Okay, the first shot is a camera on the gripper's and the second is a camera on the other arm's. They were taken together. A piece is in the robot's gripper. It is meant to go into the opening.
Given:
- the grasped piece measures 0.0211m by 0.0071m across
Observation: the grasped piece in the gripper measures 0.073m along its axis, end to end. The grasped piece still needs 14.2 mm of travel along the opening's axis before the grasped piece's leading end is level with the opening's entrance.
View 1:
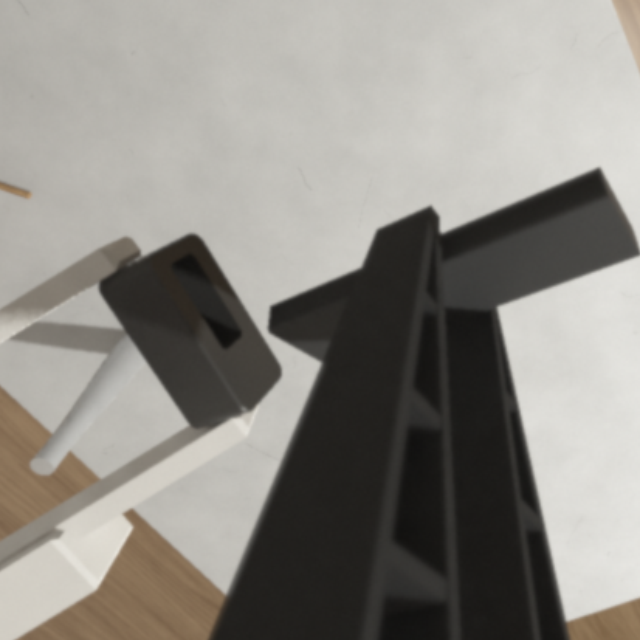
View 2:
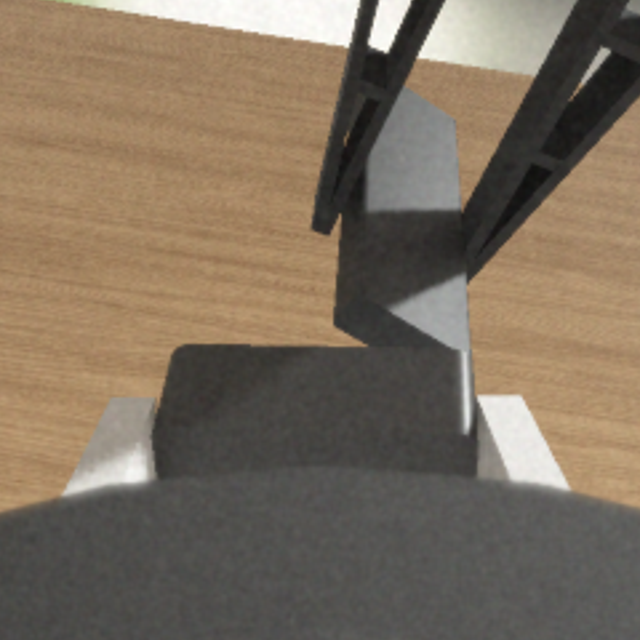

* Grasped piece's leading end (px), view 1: (302, 337)
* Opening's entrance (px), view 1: (208, 301)
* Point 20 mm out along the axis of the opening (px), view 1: (277, 271)
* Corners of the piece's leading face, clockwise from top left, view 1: (269, 303), (332, 341), (331, 368), (266, 332)
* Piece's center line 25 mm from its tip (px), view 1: (396, 300)
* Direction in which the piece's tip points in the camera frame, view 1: [-0.87, 0.35, 0.36]
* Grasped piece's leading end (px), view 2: (403, 343)
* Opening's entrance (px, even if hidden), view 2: (282, 390)
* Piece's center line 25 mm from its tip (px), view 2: (403, 246)
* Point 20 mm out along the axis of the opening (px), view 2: (294, 300)
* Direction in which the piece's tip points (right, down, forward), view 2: [-0.07, 0.62, -0.79]
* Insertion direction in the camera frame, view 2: [-0.07, 0.63, -0.77]
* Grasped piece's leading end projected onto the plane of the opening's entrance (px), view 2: (402, 410)
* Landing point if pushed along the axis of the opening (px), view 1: (254, 355)

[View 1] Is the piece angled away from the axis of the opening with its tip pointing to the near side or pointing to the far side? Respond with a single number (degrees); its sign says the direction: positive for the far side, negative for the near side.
-1

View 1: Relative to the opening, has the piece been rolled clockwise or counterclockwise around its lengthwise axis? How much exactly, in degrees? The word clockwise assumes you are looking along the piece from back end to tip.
36 deg counterclockwise

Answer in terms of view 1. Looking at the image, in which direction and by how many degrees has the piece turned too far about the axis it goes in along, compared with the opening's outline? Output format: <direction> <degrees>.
counterclockwise 36

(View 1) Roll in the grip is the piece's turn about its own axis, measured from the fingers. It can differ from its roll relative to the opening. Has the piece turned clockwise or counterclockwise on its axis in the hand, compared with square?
Counterclockwise

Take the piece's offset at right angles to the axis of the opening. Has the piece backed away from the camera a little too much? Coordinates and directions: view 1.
Yes
